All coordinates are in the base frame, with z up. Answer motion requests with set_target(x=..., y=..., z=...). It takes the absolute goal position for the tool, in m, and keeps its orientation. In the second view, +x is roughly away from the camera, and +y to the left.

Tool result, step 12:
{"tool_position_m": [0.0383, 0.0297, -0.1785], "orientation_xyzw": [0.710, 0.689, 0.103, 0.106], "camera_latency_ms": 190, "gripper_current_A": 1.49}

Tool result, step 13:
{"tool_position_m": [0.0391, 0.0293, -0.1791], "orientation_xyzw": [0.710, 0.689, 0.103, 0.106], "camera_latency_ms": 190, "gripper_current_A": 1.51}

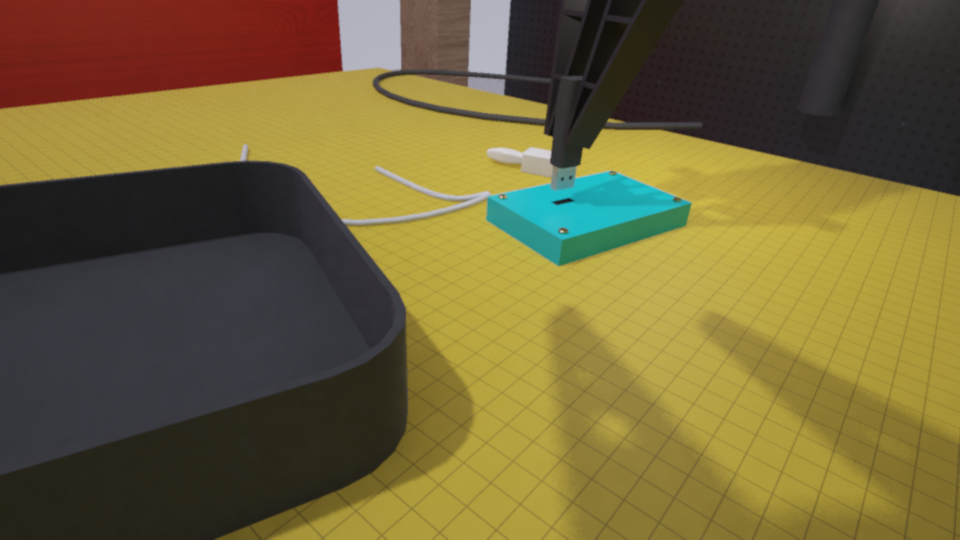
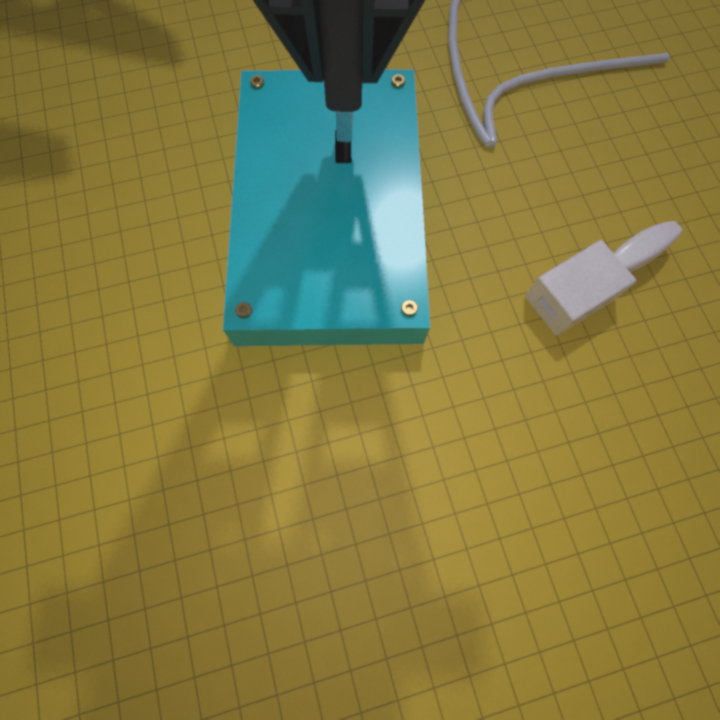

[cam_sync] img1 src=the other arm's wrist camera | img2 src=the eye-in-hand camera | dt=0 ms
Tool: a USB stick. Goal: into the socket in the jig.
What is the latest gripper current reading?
1.51 A
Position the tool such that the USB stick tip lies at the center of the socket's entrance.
set_target(x=0.0378, y=0.0300, z=-0.1864)
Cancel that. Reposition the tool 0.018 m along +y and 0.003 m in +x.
set_target(x=0.0421, y=0.0473, z=-0.1791)
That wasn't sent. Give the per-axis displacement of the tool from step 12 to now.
[0.0008, -0.0004, -0.0006]
